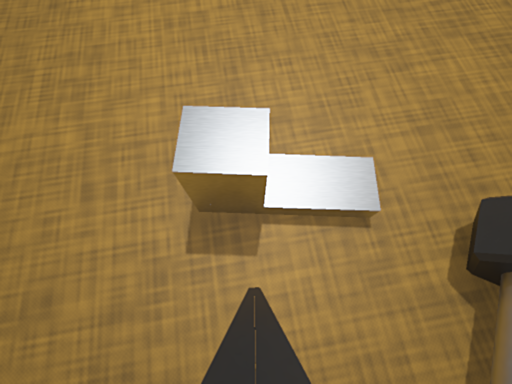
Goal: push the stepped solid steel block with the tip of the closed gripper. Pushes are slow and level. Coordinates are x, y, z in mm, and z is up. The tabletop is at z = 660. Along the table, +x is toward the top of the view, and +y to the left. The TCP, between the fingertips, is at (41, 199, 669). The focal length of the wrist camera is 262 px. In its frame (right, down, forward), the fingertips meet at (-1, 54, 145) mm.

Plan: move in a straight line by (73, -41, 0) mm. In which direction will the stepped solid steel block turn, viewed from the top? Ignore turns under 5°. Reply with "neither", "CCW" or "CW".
CCW

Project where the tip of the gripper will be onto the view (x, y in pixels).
(316, 171)
